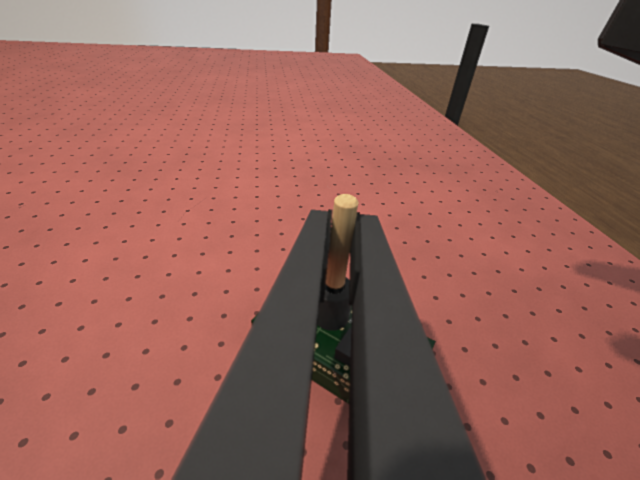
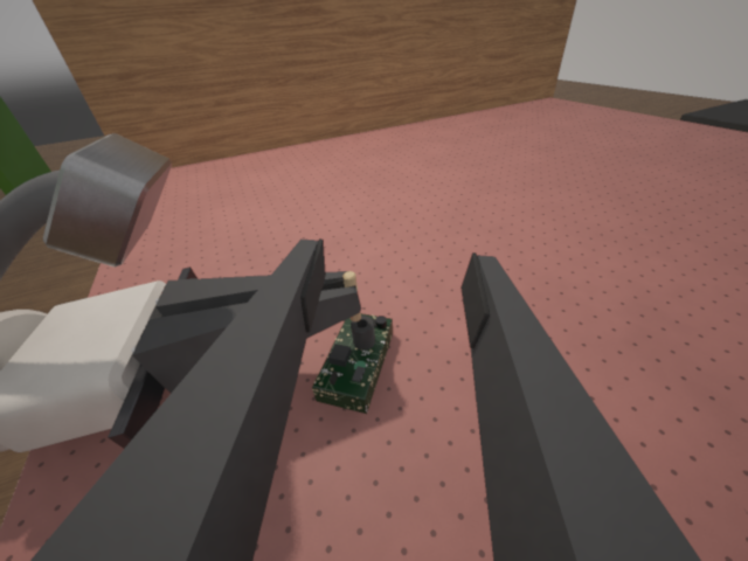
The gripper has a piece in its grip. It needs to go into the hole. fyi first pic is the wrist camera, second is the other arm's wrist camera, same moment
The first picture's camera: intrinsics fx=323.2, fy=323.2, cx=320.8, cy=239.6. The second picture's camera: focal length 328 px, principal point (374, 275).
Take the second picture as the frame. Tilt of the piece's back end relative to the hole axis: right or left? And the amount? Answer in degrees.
left, 1°
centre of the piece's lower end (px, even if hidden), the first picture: (334, 282)
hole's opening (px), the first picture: (334, 286)
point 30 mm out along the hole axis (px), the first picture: (342, 216)
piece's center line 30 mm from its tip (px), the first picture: (345, 208)
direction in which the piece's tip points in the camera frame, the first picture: [-0.07, 0.77, 0.63]
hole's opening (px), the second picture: (362, 323)
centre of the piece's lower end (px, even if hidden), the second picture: (355, 318)
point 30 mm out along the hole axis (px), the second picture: (357, 285)
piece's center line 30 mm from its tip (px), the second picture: (350, 279)
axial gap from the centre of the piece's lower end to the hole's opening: 5.2 mm
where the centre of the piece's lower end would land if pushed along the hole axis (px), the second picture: (356, 324)
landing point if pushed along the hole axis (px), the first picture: (333, 293)
